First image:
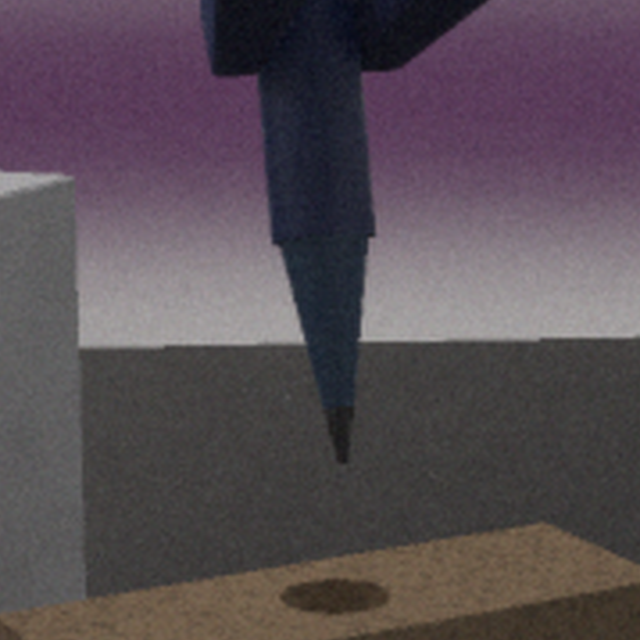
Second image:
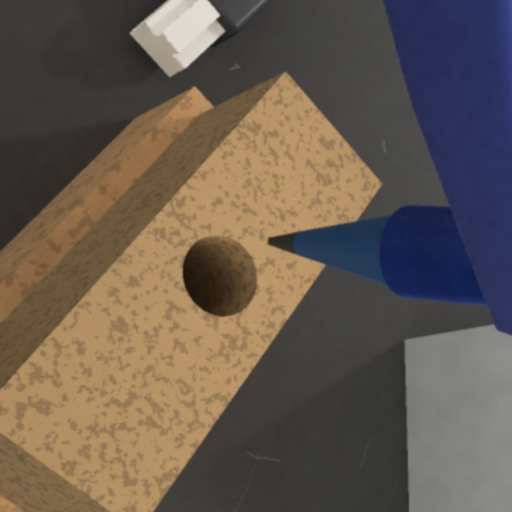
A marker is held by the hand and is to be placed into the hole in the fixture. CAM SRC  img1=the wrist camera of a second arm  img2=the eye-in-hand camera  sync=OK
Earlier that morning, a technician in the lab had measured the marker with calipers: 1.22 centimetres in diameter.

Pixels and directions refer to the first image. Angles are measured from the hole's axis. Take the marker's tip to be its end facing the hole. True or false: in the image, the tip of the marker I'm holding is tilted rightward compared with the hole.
True
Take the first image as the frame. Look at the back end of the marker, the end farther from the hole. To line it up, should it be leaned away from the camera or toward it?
Toward it
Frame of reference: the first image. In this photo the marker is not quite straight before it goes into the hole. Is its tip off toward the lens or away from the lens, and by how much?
Toward the lens, 15.2°
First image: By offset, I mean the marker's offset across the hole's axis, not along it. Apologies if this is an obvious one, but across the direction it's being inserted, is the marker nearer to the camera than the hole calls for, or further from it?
nearer
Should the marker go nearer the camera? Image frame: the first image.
No
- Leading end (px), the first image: (343, 463)
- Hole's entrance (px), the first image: (335, 596)
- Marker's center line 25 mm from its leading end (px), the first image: (324, 245)
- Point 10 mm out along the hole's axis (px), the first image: (334, 512)
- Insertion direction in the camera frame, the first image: [0.01, 0.99, 0.17]
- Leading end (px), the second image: (270, 241)
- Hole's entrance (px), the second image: (221, 275)
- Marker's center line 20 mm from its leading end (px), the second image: (376, 248)
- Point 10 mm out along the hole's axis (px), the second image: (257, 265)
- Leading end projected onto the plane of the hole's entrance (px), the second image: (208, 260)
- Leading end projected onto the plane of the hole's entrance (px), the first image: (344, 604)
